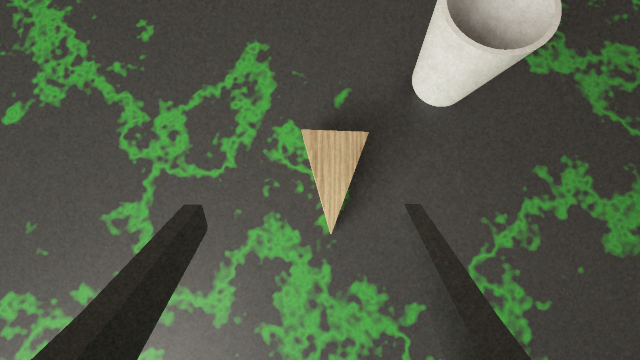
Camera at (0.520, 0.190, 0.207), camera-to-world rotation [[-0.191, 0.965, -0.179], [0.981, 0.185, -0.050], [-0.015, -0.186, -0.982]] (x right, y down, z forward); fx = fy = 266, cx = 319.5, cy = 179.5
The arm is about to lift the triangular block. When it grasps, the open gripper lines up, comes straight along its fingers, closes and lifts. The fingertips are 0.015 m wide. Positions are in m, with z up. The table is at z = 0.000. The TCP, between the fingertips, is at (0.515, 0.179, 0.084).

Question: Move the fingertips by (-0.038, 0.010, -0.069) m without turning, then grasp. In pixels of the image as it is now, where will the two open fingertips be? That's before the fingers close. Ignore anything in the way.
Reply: (272, 172) and (394, 172)

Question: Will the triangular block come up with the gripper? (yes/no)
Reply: yes
